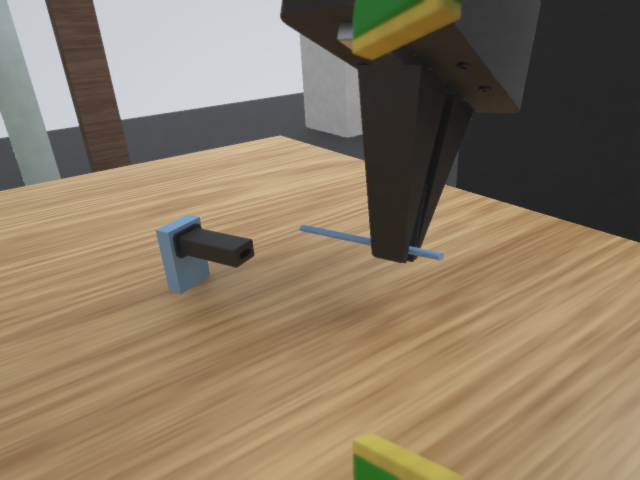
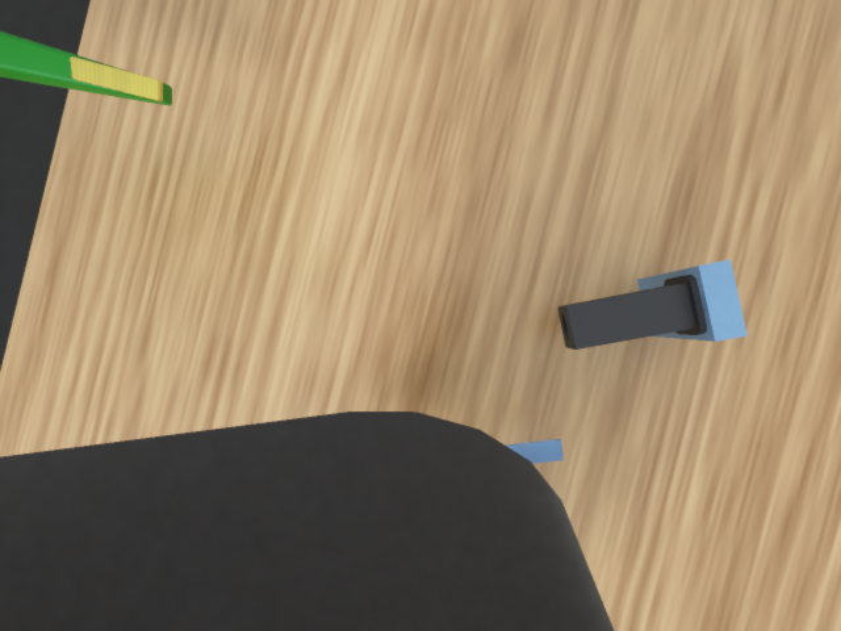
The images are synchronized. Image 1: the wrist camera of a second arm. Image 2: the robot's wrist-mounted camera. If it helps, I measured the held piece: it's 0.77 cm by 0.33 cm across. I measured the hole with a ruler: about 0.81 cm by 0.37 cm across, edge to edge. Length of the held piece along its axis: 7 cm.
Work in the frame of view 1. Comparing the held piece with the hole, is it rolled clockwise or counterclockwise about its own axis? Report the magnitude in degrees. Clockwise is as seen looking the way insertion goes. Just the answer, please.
Clockwise, 22 degrees

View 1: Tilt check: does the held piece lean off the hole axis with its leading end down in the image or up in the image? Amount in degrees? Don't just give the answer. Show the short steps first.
Leading end at (303, 228)
50 mm back along its center line: (396, 247)
If it were straight, that would be at (398, 245)
The difference has a component of 2.4 px down in the image
At about 2.25 px/mm, that's 2.4 / 2.25 = 1.1 mm
Its tail end leans asin(1.1 / 50) = 1° that way, so its leading end points up in the image
=> Up, 1 degree

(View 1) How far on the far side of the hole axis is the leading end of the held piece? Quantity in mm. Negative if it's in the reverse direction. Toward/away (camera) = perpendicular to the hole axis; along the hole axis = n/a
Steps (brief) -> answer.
View 1: leading end at (303, 228), hole at (245, 253)
View 2: leading end at (561, 449), hole at (565, 327)
Let g be the gap along the axis, d the offset away from view 1's camera, and s the offset downward in view 1
s ≈ -17.2 mm
In view 1 it looks 25.1 mm out along the axis: 0.8 g + 0.6 d + 0.03 s = 25.1
In view 2 it looks 35.9 mm across the axis (down is positive): 0.83 d - 0.56 s = 35.9
Solving: g = 8.3 mm, d = 31.6 mm
=> 31.6

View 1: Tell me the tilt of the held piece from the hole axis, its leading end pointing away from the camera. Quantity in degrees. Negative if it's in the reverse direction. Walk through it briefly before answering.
If it were straight, the held piece would be seen about 59° from end-on
It's seen about 57° from end-on
Its tail end leans 59 - 57 = 2° towards the camera, so its leading end points away from the camera
=> 2

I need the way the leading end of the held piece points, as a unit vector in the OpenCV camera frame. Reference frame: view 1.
[-0.84, -0.19, 0.51]

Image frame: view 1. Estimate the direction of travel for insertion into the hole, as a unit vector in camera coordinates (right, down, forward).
[-0.86, -0.17, 0.48]

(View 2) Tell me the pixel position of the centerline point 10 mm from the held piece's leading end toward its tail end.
(527, 453)

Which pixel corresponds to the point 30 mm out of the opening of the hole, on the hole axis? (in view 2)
(467, 345)

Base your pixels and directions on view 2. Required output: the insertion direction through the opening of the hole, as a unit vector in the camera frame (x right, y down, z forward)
[0.98, -0.19, -0.09]

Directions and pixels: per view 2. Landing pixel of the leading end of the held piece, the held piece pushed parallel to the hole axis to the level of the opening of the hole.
(588, 445)

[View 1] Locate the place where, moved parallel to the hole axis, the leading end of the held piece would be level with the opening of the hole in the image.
(289, 225)
